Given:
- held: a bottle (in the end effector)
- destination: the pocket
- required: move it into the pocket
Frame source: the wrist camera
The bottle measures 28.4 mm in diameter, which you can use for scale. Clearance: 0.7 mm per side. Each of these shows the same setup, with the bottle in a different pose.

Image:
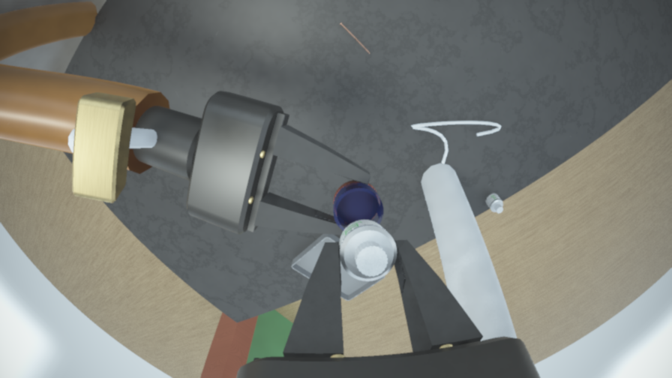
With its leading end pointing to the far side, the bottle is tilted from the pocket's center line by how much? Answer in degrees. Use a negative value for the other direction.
+15
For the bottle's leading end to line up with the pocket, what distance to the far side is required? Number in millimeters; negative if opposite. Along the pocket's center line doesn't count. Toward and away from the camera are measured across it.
-8
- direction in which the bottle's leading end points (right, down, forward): [0.00, -0.01, 1.00]
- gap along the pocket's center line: 31 mm

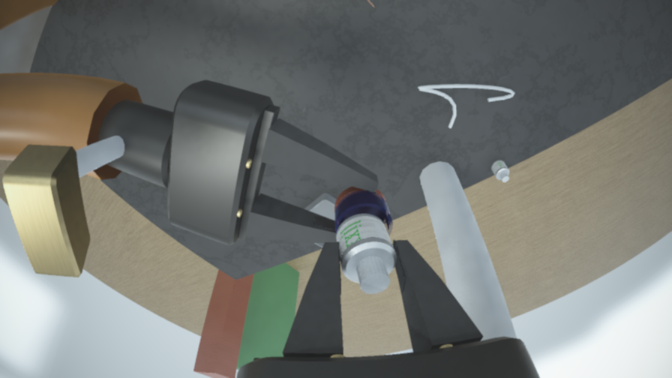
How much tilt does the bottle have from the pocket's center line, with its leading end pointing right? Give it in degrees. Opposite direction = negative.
-4
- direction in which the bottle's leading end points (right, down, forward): [-0.10, -0.46, 0.88]
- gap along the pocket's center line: 4 mm

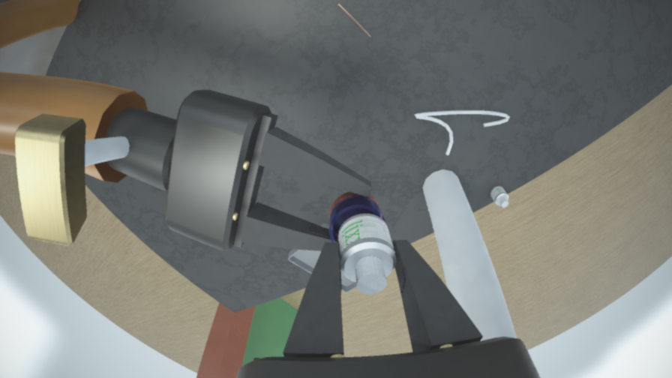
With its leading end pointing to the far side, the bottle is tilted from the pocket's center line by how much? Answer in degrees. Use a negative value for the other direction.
-8
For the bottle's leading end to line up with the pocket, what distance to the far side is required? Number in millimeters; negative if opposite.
+1
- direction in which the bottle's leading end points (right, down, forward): [-0.02, -0.47, 0.88]
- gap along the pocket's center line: 4 mm

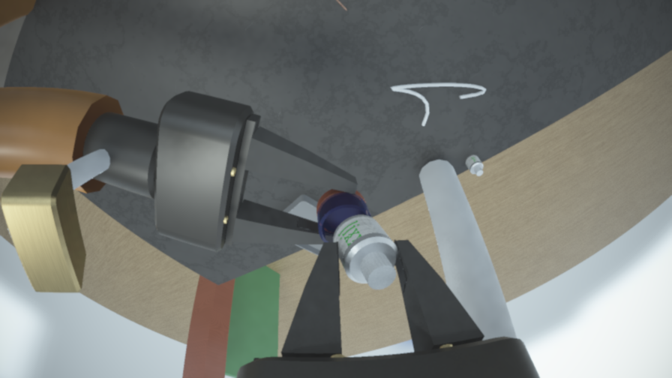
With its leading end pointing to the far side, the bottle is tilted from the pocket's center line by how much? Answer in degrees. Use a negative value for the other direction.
+6
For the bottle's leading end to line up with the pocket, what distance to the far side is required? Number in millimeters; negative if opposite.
+2
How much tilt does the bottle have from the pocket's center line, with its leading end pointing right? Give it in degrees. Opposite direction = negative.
-8
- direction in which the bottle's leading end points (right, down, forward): [-0.23, -0.34, 0.91]
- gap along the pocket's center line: 13 mm
